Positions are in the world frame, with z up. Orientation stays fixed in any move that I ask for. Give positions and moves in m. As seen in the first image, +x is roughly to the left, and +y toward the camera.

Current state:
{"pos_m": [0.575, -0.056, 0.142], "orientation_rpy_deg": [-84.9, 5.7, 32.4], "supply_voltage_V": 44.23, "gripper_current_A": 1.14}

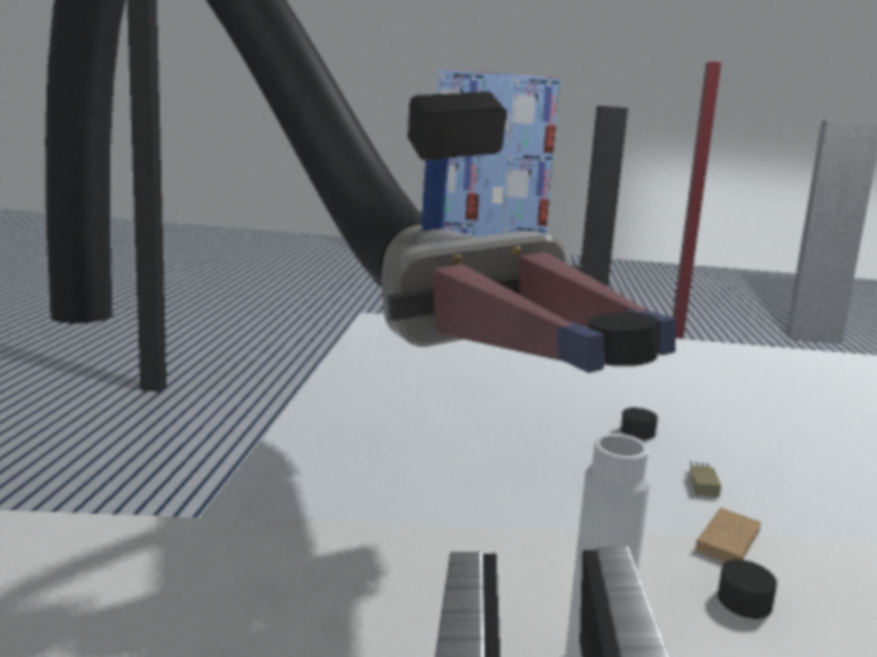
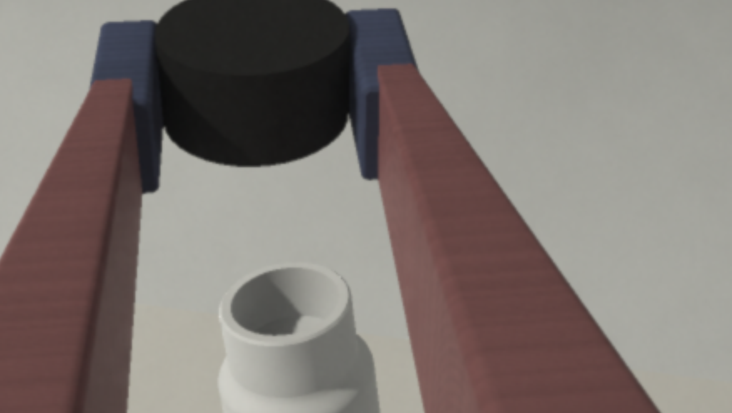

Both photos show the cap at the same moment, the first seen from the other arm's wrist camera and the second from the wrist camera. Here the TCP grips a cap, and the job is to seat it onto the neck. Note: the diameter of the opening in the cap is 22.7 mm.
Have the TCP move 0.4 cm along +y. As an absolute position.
[0.575, -0.052, 0.142]
